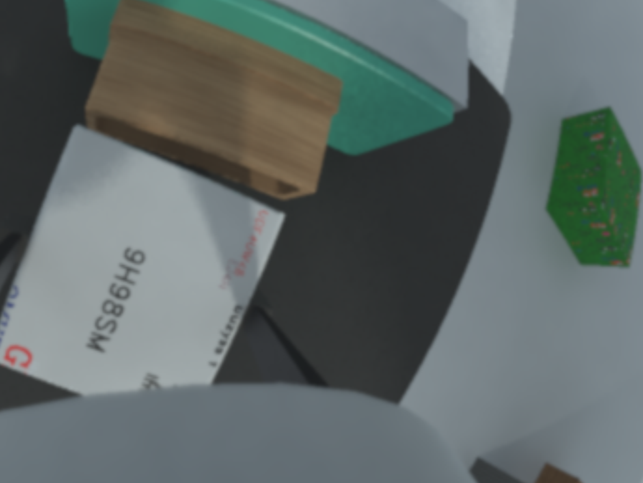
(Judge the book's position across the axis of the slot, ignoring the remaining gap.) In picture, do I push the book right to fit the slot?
Yes

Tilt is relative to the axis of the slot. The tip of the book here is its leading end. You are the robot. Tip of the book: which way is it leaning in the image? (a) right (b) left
a

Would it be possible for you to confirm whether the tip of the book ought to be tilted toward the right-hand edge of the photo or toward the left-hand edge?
It ought to be tilted toward the left-hand edge.

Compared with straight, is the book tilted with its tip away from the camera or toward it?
It's tilted with its tip toward the camera.

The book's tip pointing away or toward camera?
toward

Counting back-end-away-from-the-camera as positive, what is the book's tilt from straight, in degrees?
5 degrees

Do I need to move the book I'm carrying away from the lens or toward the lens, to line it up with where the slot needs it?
I need to move it away from the lens.
